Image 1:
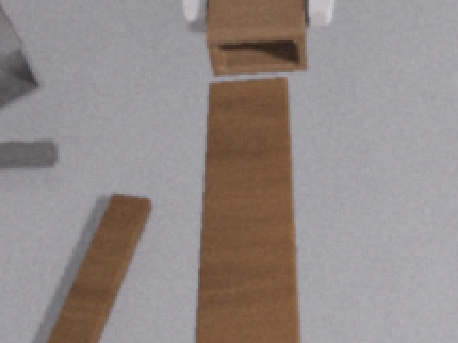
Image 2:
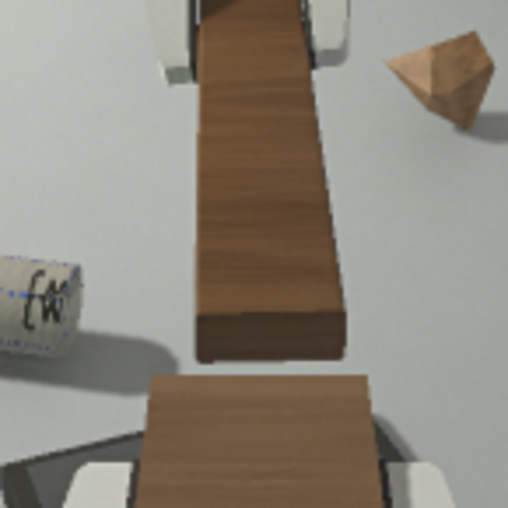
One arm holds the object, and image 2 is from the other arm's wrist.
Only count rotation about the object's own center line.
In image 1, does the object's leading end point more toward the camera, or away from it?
away
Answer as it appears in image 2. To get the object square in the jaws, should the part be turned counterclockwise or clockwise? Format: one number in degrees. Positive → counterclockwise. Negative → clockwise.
7
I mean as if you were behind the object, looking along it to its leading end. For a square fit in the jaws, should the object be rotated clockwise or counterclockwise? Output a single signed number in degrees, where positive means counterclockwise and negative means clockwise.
-7
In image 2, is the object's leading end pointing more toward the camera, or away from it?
toward
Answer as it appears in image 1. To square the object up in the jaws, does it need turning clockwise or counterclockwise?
clockwise
